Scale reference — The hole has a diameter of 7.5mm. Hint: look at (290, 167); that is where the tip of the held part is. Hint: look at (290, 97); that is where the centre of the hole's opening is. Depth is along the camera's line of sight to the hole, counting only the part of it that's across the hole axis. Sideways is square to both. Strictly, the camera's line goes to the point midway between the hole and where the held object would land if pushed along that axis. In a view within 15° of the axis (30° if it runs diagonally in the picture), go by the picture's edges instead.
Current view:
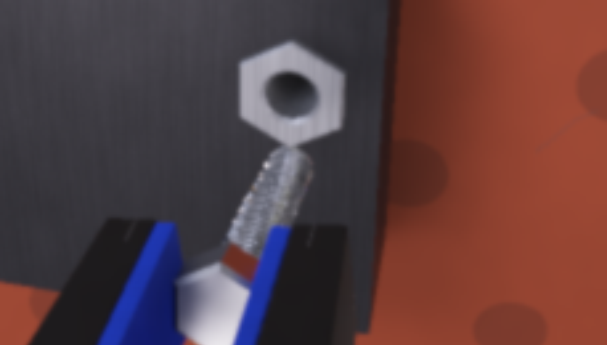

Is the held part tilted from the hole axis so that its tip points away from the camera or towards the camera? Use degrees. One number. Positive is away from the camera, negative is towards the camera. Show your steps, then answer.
If it were straight, the held part would be seen about 35° from end-on
It's seen about 23° from end-on
Its tail end leans 35 - 23 = 12° towards the camera, so its tip points away from the camera
Answer: 12

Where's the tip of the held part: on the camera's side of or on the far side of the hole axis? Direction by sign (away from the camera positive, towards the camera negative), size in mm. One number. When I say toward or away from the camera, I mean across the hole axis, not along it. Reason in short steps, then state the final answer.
Tip at (290, 167), hole at (290, 97)
Gap along the axis ≈ 14.9 mm
Pushed straight in, it lands at (308, 108)
Its miss has a component of 4.6 px away from the camera
Scale that way ≈ 6.14 px/mm
Offset = 4.6 / 6.14 = 0.7 mm
Answer: 0.7

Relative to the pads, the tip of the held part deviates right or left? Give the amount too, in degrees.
1 degree left

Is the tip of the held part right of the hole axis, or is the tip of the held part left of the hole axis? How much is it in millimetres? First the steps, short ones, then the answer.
Tip at (290, 167), hole at (290, 97)
Gap along the axis ≈ 14.9 mm
Pushed straight in, it lands at (308, 108)
Its miss has a component of 20.8 px right
Scale that way ≈ 7.22 px/mm
Offset = 20.8 / 7.22 = 2.9 mm
Answer: 2.9 mm right

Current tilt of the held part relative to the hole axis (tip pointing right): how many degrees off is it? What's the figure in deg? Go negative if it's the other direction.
4

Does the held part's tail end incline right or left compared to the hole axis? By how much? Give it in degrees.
4 degrees left

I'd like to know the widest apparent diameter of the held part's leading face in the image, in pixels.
45

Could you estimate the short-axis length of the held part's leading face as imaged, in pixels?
41

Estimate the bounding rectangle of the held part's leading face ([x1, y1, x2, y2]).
[268, 146, 312, 188]

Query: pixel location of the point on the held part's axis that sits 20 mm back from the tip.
(259, 230)

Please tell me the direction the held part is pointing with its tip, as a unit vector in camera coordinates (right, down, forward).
[0.00, -0.19, 0.98]

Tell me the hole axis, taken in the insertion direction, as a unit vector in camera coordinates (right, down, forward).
[0.01, -0.39, 0.92]

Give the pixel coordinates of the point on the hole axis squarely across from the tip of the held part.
(270, 155)

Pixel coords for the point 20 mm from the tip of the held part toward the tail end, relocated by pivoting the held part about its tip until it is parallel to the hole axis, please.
(261, 262)
